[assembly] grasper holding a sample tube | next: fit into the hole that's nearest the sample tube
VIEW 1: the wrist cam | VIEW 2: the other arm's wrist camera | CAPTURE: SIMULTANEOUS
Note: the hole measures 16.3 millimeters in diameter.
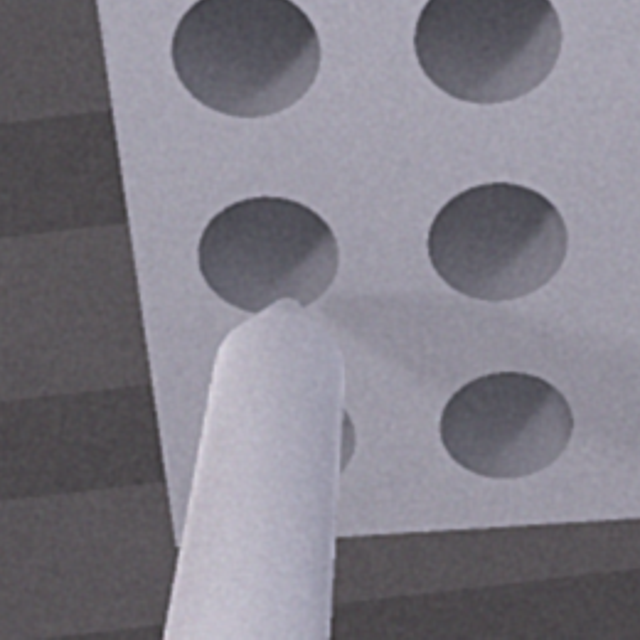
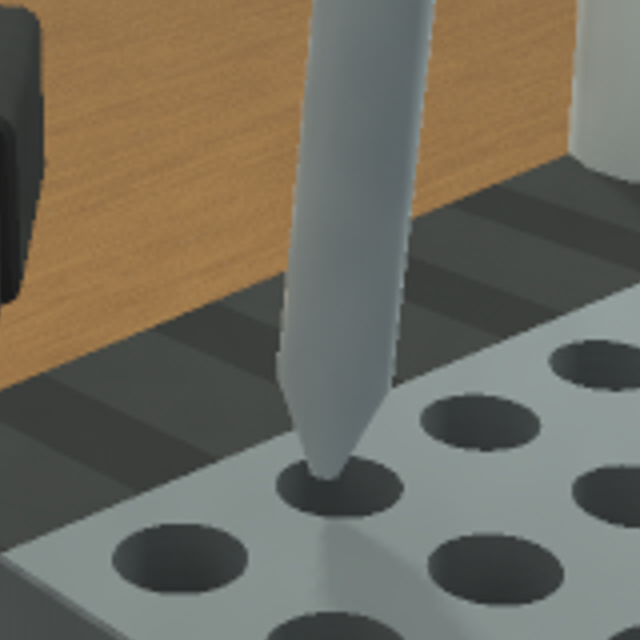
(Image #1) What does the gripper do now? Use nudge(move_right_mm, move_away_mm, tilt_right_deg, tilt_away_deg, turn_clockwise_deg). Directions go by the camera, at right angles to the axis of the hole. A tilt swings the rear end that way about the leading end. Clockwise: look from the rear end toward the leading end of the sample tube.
nudge(-2.8, -4.3, 1, 5, 0)
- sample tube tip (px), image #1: (287, 311)
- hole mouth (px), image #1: (268, 256)
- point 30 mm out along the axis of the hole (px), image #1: (250, 423)
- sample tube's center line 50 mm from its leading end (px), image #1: (252, 594)
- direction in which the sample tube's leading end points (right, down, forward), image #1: [-0.04, -0.34, 0.94]
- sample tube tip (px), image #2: (324, 473)
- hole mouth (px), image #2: (339, 486)
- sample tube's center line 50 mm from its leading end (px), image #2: (365, 84)
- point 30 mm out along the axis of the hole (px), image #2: (346, 268)
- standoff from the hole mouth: 4.4 mm
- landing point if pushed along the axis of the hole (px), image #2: (323, 504)
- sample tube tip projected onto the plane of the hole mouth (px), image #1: (289, 289)
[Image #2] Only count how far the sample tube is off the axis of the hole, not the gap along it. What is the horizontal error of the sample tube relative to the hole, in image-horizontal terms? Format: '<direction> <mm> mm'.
left 1.9 mm
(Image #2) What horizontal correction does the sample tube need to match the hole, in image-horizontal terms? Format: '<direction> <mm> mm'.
right 1.9 mm
